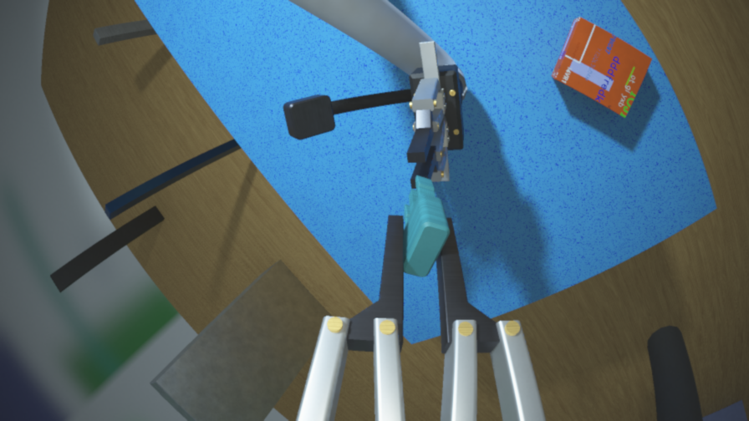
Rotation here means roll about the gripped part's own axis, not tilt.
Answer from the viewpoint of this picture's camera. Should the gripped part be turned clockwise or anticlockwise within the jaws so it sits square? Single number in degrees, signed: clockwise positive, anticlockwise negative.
-15
